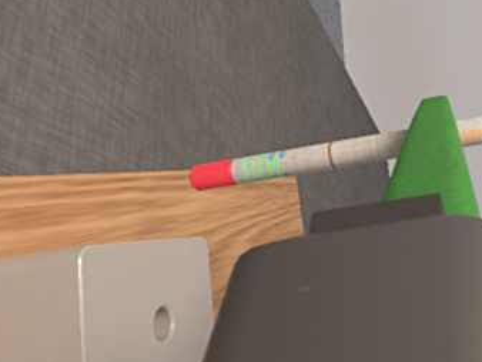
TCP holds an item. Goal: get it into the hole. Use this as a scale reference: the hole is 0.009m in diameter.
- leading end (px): (195, 178)
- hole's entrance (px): (164, 324)

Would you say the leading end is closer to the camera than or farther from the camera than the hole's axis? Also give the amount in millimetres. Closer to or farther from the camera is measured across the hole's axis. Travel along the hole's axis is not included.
farther, 17 mm

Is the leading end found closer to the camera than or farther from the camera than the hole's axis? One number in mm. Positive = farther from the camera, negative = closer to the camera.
17
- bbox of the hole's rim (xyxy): [155, 307, 173, 341]
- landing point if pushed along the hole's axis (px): (184, 180)
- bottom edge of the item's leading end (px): (196, 188)
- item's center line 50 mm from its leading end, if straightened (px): (350, 154)

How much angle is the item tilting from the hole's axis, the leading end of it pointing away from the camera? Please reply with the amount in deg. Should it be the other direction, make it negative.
3.8
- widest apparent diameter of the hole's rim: 34 px
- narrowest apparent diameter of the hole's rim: 18 px
